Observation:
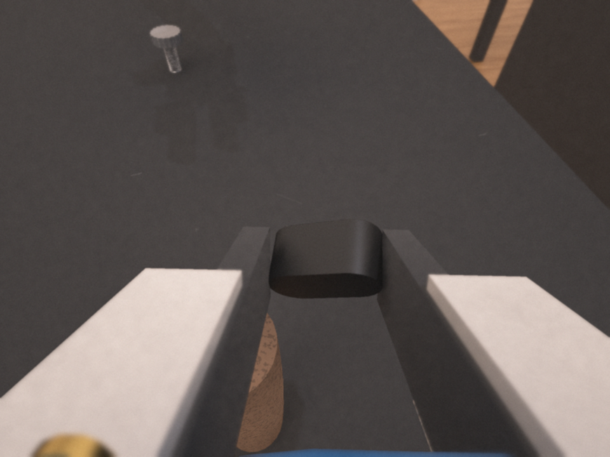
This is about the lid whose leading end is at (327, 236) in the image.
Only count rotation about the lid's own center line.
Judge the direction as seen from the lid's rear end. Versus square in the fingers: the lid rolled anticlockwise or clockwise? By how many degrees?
anticlockwise, 22.2°
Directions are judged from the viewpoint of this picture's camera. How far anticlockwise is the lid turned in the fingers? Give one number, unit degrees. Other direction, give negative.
22.2
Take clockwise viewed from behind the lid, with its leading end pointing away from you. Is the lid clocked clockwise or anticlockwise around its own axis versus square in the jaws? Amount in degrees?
anticlockwise, 22.2°
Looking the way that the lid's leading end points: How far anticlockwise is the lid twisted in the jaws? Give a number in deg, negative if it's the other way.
22.2
